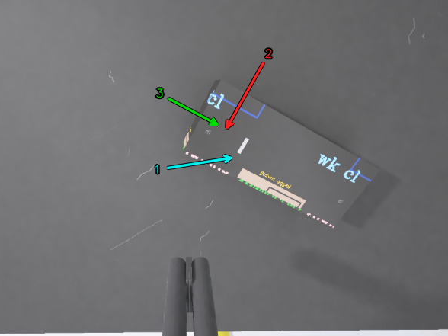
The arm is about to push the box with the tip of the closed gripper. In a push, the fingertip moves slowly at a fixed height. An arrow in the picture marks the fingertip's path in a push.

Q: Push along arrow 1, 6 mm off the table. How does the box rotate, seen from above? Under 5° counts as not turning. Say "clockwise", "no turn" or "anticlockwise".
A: clockwise
